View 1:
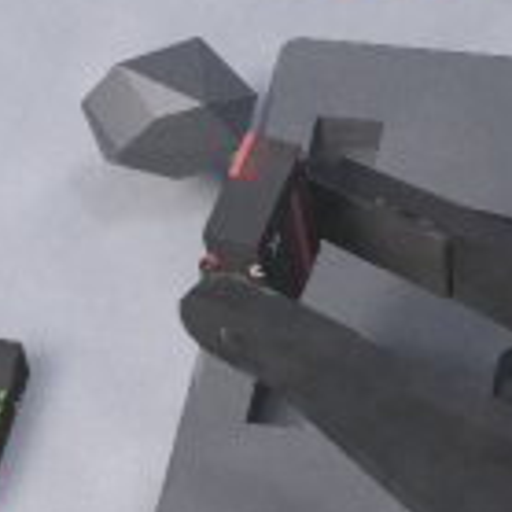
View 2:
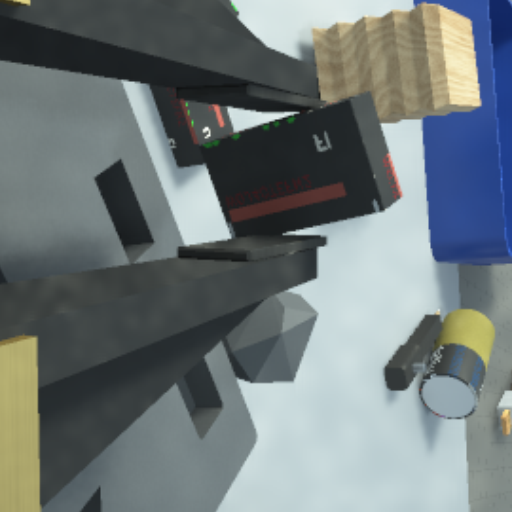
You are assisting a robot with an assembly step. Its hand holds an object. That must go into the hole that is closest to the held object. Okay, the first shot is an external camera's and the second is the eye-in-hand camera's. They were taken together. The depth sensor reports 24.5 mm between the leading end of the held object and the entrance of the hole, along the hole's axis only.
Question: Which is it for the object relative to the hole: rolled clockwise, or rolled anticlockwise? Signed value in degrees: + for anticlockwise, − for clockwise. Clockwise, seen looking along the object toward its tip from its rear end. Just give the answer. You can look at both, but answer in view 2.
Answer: -10
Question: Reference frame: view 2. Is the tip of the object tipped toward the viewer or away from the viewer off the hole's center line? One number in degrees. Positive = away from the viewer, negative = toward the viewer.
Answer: 4
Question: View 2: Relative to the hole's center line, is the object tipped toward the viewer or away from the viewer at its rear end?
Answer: Toward
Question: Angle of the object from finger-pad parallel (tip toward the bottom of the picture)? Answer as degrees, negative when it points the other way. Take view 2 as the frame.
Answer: 13
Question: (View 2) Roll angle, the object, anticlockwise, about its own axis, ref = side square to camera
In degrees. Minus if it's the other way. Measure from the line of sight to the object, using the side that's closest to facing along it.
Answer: 7
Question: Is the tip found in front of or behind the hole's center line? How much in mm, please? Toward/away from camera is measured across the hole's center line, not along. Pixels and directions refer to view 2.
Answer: In front, 2 mm
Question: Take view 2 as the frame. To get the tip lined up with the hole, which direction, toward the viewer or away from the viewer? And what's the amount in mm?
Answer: Away, 2 mm
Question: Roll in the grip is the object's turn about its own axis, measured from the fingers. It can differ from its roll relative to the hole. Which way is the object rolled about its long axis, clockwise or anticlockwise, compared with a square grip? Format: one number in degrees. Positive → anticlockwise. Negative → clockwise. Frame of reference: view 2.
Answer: 15
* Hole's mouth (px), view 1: [286, 377]
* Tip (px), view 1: [273, 292]
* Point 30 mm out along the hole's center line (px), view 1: [265, 256]
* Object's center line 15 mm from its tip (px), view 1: [262, 240]
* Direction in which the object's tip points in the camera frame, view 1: [0.06, 0.50, 0.86]
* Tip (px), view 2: [228, 189]
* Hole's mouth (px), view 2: [125, 211]
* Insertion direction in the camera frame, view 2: [-0.90, 0.09, 0.43]
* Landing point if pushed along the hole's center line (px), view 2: [117, 203]
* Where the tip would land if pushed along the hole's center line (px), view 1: [290, 390]
